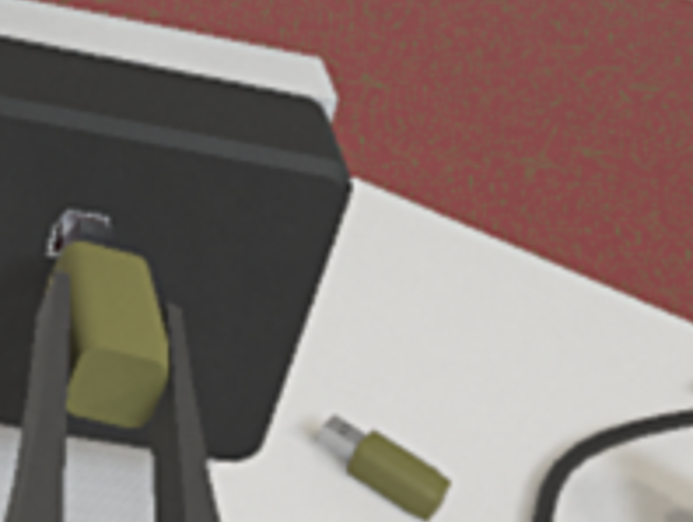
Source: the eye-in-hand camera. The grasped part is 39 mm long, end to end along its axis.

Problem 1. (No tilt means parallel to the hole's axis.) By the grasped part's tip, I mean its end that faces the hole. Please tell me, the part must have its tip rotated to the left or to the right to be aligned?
To the right.

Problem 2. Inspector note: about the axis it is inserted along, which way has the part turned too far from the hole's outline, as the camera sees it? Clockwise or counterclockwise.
clockwise

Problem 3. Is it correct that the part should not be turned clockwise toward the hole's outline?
Yes

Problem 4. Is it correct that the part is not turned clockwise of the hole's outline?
No

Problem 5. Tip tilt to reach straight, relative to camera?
3° toward the camera.

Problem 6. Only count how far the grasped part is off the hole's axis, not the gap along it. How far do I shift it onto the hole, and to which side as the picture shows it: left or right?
1.1 mm to the left

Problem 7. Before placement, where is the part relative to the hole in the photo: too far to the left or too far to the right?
It's too far to the right.

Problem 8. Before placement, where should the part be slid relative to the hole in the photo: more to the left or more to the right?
It should be slid more to the left.
